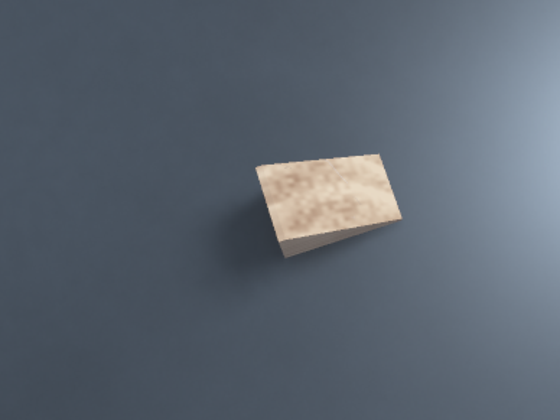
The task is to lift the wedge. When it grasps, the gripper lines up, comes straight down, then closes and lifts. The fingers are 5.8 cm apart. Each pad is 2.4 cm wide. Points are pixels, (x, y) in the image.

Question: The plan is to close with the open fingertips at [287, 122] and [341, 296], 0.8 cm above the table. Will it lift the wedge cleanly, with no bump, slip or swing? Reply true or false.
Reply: true
